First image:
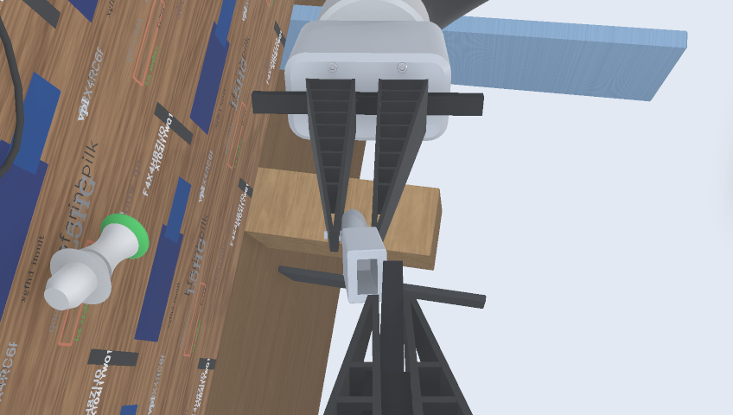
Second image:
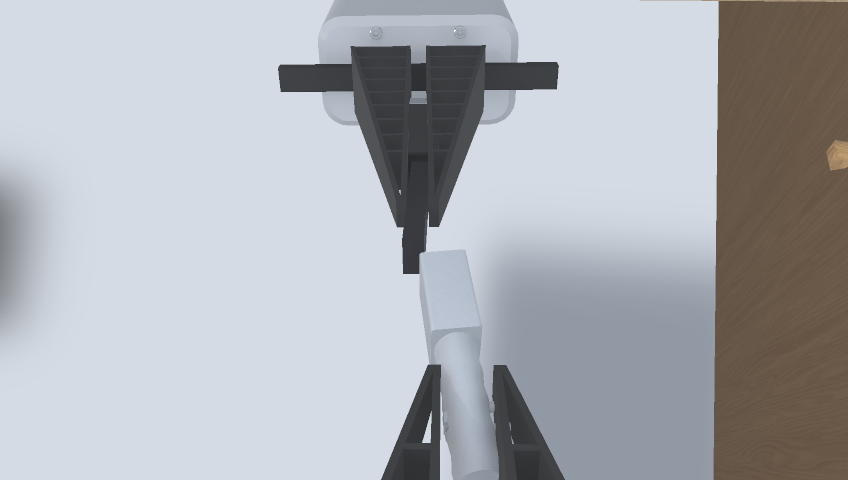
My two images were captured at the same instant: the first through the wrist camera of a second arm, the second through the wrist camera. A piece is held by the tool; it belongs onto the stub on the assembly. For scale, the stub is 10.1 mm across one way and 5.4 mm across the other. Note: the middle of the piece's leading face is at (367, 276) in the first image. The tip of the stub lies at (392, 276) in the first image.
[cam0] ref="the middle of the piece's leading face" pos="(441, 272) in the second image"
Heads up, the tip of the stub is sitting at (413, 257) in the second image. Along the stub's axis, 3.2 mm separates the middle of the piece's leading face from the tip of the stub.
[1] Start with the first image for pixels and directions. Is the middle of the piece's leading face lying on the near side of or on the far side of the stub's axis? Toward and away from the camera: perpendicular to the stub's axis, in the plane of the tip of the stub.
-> far side
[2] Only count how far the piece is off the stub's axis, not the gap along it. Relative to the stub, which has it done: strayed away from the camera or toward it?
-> away
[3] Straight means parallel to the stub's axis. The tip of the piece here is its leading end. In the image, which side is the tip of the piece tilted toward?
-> Right
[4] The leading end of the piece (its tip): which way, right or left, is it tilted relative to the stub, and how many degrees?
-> Right, 8°
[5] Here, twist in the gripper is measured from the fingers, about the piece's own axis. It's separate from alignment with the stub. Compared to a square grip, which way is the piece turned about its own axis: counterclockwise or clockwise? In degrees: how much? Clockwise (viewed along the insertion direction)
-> clockwise, 1°
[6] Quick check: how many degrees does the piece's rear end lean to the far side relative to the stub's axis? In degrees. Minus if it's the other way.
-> 14
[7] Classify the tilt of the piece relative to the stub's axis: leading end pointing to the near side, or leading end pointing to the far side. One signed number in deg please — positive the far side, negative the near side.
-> -14
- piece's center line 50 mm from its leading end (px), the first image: (353, 230)
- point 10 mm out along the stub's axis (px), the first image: (393, 257)
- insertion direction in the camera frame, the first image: [-0.04, 0.45, -0.89]
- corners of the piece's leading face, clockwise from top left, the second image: (419, 251), (465, 248), (462, 292), (419, 296)
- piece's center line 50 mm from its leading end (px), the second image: (474, 453)
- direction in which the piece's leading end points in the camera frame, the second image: [-0.12, -0.69, 0.72]
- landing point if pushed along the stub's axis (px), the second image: (442, 266)
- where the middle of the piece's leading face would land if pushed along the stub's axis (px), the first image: (366, 283)
